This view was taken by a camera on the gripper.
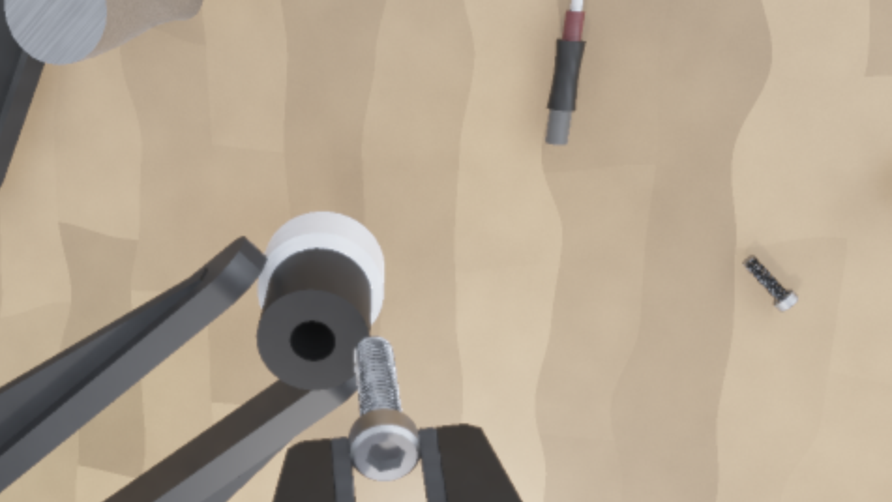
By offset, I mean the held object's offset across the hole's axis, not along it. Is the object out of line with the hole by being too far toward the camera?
Yes

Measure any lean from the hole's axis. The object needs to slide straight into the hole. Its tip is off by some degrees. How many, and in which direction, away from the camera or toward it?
4 degrees, toward the camera.

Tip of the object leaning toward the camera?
Yes

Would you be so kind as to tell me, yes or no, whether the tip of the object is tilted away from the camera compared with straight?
No

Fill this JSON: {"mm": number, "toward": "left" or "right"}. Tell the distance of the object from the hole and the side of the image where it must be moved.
{"mm": 7.7, "toward": "left"}

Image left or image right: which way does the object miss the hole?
Image right

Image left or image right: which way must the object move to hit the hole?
Image left

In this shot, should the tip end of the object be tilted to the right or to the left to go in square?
It should be tilted to the right.
